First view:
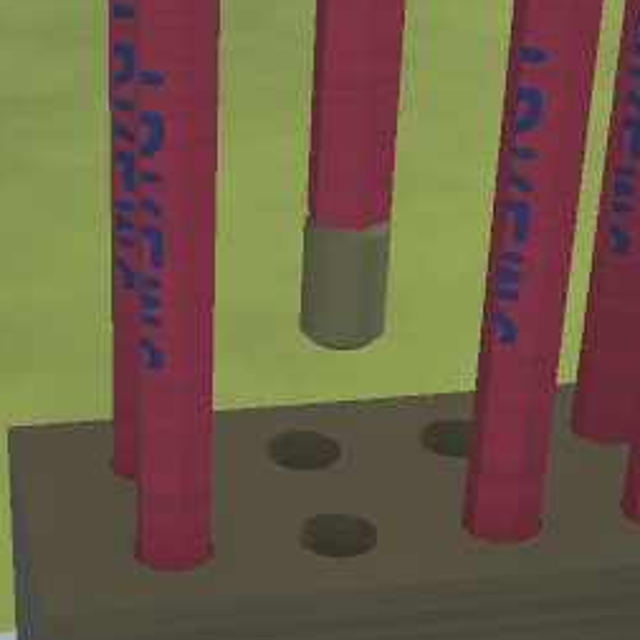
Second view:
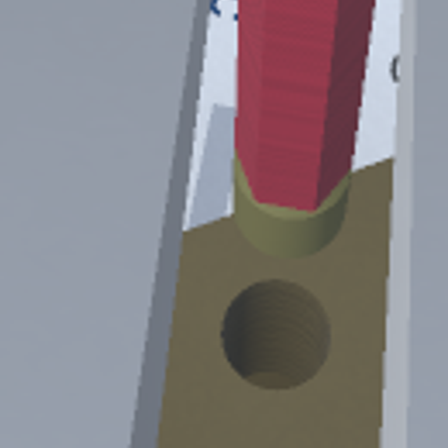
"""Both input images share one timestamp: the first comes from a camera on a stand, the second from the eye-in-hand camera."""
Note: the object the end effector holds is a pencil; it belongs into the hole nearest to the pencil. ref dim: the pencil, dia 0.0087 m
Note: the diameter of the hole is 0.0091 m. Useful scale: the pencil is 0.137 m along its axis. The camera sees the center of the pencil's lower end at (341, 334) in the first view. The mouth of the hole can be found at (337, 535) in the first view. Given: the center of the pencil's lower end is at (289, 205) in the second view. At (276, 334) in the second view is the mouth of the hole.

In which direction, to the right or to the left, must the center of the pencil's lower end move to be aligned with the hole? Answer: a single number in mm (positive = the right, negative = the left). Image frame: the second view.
-0.6
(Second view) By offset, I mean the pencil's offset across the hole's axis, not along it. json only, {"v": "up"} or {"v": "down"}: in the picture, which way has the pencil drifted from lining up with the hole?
{"v": "up"}
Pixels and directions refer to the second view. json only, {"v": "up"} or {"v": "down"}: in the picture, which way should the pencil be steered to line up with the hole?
{"v": "down"}
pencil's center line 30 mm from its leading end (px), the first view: (357, 56)
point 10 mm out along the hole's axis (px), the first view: (342, 459)
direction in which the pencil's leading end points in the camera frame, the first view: [0.01, 0.82, 0.57]
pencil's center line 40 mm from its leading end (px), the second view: (302, 49)
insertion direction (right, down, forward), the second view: [0.02, 0.45, 0.89]
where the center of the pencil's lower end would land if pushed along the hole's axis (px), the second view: (282, 289)
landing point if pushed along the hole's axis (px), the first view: (329, 552)
